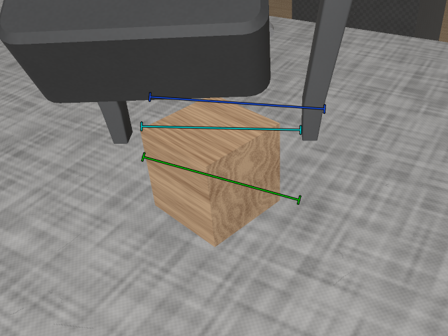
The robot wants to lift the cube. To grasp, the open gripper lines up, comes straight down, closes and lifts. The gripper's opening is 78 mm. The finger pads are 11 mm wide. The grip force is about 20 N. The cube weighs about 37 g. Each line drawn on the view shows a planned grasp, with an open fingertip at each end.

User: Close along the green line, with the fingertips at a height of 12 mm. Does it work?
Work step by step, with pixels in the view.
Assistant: Open fingertips: (143, 156) and (299, 200)
Way in: clear.
The fingers overlap it by 27 mm from their tips.
Width at the pads: 43 mm
Once gripped, the pads press on it about 15° from head-on.
Weight: about 37 g
Center of mass: (213, 166), 3 mm horizontally from the middle of where it's gripped
The pads can hold that.
Answer: Yes.
